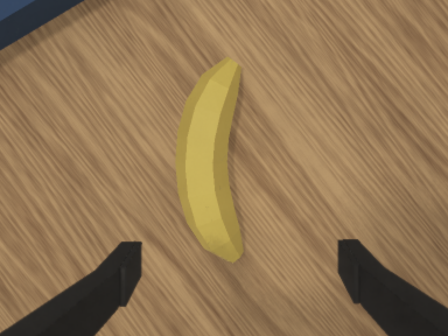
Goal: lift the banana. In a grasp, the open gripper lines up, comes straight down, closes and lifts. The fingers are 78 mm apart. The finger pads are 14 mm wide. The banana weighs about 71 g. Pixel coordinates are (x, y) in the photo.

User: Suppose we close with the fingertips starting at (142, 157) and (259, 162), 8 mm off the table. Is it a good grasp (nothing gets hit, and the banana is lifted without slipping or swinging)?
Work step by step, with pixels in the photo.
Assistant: Way in: clear.
The fingers overlap it by 21 mm from their tips.
Width at the pads: 34 mm
Once gripped, the pads press on it head-on.
Weight: about 71 g
Center of mass: (209, 161), 5 mm horizontally from the middle of where it's gripped
The pads can hold that.
Answer: Yes
